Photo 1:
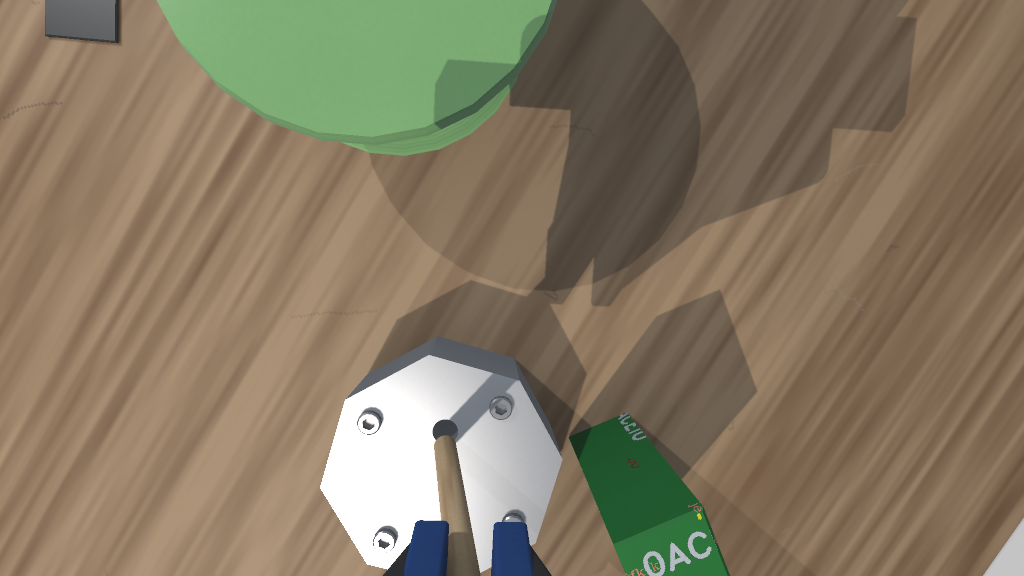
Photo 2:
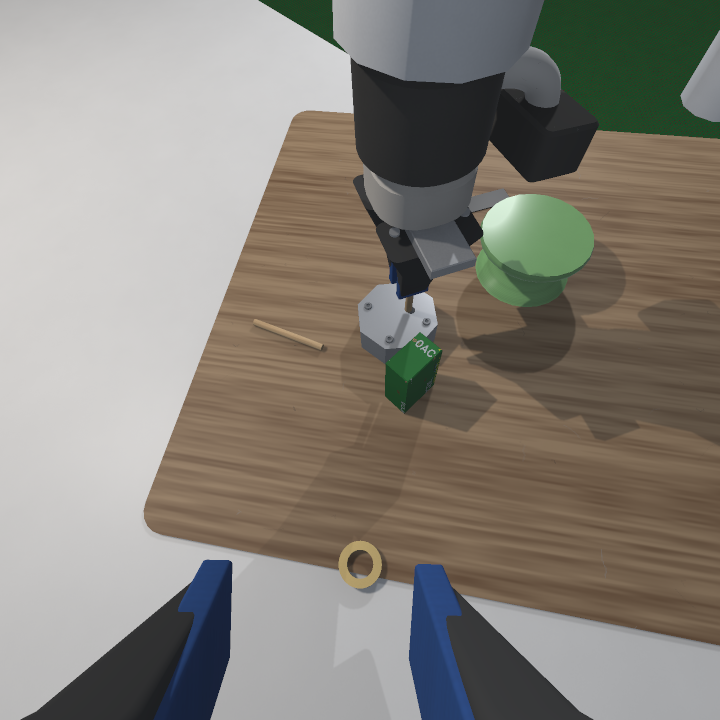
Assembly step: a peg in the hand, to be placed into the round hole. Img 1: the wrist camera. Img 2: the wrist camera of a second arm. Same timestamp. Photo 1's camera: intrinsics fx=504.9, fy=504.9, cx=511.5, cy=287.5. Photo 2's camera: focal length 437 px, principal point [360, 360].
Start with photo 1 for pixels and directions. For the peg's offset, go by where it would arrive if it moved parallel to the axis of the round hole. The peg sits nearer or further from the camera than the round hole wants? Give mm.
Further, 2 mm.

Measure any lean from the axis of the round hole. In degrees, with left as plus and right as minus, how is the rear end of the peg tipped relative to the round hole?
-9°

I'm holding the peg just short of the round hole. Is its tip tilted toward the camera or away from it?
Toward the camera.

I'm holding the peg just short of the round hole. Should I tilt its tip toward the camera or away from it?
Away from the camera.

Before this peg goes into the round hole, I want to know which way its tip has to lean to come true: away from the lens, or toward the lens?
Away from the lens
